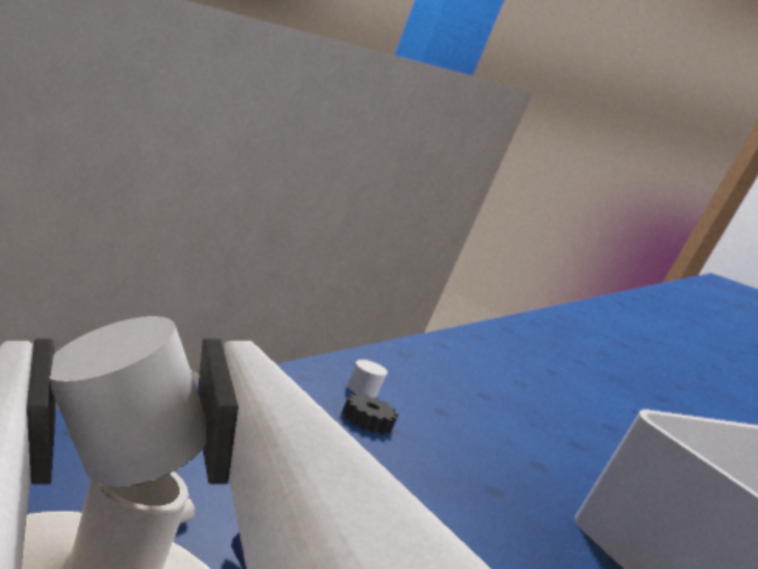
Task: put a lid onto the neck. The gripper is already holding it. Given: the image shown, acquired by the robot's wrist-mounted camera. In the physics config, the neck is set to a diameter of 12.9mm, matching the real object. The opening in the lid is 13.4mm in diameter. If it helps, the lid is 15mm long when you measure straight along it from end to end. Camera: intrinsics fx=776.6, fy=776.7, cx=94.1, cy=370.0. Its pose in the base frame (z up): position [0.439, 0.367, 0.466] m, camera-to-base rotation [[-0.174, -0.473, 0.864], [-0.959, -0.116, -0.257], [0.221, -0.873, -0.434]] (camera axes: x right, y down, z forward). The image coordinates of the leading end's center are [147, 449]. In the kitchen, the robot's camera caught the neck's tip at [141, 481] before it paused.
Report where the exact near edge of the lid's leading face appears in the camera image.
[137, 485]

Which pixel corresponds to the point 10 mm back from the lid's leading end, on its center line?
[121, 381]

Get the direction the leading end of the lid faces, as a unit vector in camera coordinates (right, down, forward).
[0.34, 0.87, 0.35]

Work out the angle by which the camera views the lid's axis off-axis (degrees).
63°

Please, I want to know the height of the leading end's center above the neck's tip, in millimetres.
5 mm

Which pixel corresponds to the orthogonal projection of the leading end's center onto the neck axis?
[151, 446]

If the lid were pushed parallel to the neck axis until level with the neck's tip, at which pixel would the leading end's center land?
[136, 484]

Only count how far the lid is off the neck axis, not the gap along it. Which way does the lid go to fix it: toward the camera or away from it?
Away from the camera, 1 mm.

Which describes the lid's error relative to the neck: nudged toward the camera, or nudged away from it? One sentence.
It's nudged toward the camera.

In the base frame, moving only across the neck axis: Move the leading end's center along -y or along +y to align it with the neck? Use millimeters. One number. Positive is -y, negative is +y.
1

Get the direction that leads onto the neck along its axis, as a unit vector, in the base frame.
[0.00, 0.00, -1.00]

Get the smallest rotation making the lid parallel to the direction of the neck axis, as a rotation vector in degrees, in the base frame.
[31, -11, 0]

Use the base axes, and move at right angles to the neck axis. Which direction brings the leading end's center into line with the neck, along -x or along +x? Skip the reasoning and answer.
+x

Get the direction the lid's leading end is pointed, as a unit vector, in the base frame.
[-0.17, -0.51, -0.84]
